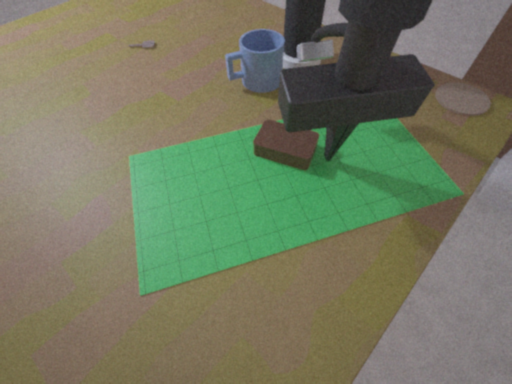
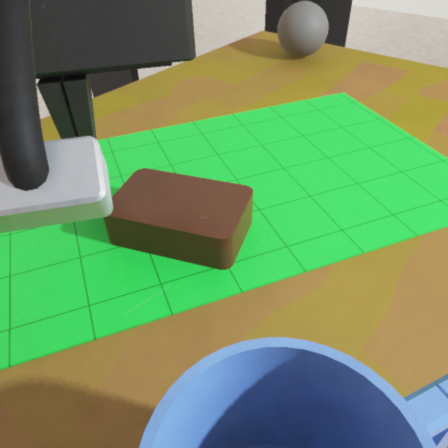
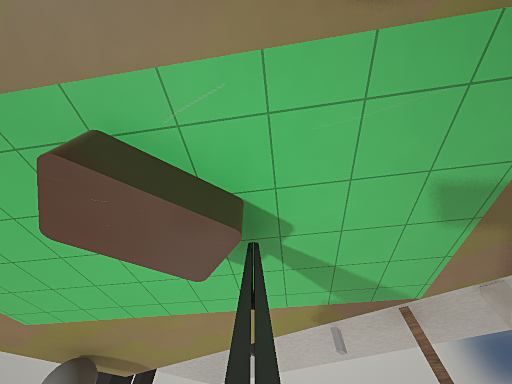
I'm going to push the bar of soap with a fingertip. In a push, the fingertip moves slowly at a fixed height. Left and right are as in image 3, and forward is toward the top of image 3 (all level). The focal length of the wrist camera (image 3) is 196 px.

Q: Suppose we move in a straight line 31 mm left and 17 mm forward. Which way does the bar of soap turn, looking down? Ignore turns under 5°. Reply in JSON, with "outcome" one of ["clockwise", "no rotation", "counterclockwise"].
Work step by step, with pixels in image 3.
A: The push goes from [253, 246] to [205, 230].
In image 3, it goes mostly left.
The center of mass is at [153, 217]. Projected to the push's height, it's at [158, 210].
The push's line passes through the center of mass.
Pushing left, through the center of mass, slides it with almost no turn.
Answer: {"outcome": "no rotation"}

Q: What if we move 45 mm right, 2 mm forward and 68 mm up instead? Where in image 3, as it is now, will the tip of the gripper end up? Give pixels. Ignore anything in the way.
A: [361, 376]

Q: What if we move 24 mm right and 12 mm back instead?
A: [285, 256]

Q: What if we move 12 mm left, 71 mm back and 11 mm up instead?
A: [240, 308]

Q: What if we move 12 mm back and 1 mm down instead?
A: [253, 255]

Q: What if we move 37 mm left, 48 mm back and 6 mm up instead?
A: [208, 290]

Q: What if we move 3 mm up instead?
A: [253, 250]

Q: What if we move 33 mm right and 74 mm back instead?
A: [289, 296]

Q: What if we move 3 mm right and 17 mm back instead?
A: [257, 260]
